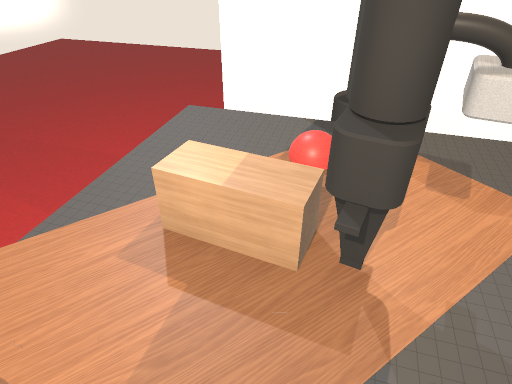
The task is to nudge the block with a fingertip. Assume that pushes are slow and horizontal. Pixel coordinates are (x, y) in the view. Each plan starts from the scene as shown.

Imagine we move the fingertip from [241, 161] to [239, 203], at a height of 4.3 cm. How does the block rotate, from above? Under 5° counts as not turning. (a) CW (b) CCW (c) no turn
c

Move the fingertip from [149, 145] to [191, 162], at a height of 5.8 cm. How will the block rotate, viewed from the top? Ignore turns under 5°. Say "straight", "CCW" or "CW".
straight

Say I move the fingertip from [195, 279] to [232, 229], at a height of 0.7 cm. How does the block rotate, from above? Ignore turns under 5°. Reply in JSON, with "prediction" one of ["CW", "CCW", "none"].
{"prediction": "none"}

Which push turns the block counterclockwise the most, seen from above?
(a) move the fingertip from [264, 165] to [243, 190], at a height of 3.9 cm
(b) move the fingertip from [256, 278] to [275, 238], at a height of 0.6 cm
(b)

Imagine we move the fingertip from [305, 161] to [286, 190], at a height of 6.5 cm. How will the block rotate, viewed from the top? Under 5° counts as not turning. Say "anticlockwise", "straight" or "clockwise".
clockwise

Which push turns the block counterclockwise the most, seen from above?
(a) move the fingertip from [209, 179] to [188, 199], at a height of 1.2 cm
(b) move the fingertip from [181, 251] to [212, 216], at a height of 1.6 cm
(a)

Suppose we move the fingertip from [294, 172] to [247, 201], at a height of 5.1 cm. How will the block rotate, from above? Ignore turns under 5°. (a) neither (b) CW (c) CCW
b

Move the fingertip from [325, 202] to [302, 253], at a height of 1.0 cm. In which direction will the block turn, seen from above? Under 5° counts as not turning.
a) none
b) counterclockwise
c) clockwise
c
